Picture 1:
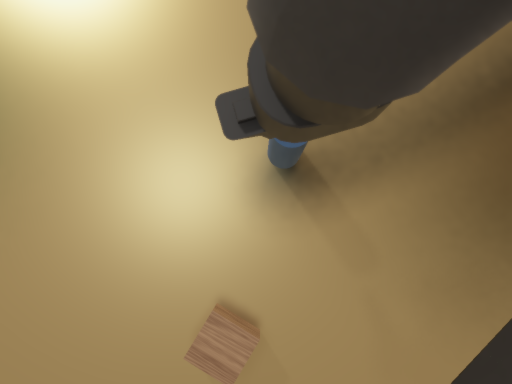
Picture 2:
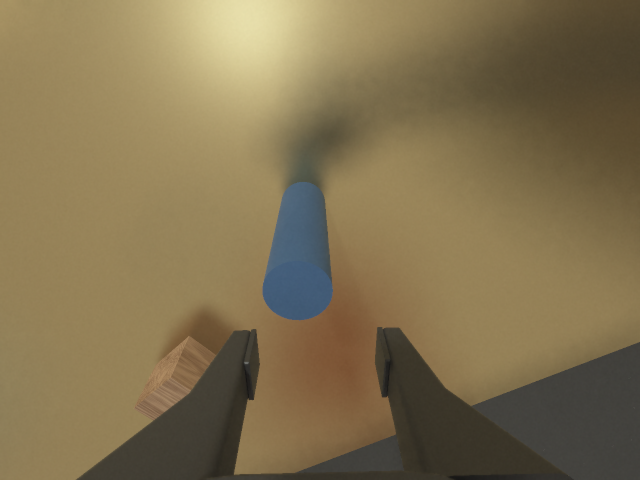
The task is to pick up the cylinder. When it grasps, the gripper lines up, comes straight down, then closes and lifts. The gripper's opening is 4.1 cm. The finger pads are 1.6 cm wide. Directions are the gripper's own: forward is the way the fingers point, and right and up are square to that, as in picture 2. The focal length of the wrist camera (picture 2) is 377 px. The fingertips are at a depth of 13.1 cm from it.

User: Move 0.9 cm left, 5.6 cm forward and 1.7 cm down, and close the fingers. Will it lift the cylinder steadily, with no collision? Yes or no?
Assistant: No
